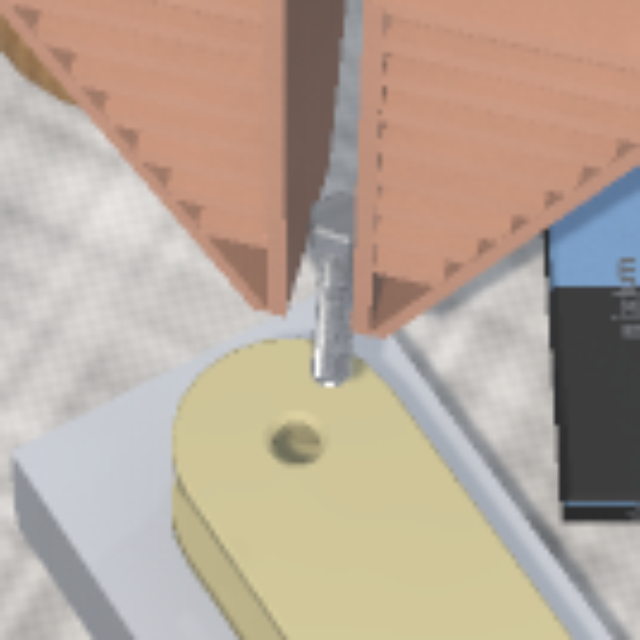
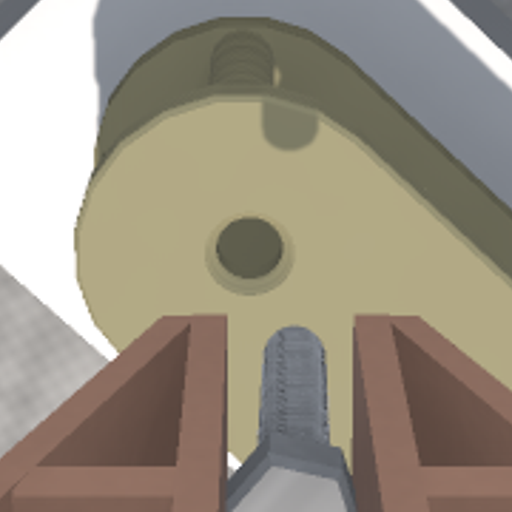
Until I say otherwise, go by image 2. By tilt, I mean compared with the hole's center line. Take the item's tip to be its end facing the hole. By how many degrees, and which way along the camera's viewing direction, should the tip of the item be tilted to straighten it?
12° toward the camera

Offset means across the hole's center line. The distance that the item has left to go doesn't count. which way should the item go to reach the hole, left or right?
left

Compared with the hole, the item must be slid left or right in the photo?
Left
